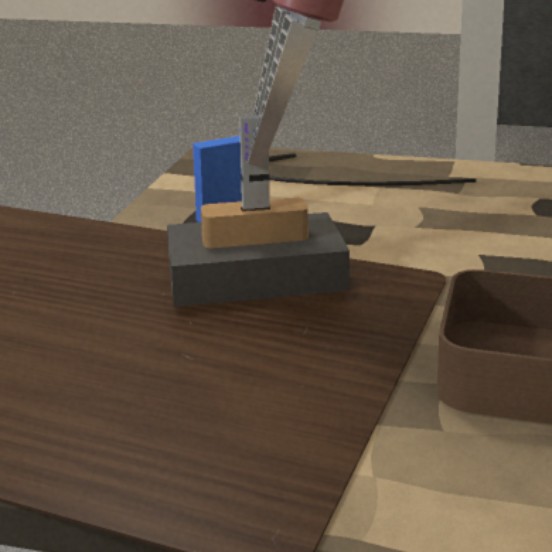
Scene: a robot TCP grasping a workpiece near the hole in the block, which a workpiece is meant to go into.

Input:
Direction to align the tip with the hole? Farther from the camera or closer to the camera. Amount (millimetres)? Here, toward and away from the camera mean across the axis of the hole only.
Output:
Can't tell exactly from this view: somewhere between 6.0 mm closer and 6.0 mm farther. I'd look again from closer, or from another side.
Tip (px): (256, 206)
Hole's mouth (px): (255, 208)
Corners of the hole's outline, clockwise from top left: (240, 207), (269, 204), (270, 209), (241, 211)
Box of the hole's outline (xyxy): [240, 204, 270, 211]
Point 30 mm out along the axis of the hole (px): (254, 170)
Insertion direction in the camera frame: [0.00, 0.96, 0.29]
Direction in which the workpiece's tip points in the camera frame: [0.00, 0.96, 0.29]
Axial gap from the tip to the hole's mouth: 1.0 mm
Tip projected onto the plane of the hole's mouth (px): (256, 207)
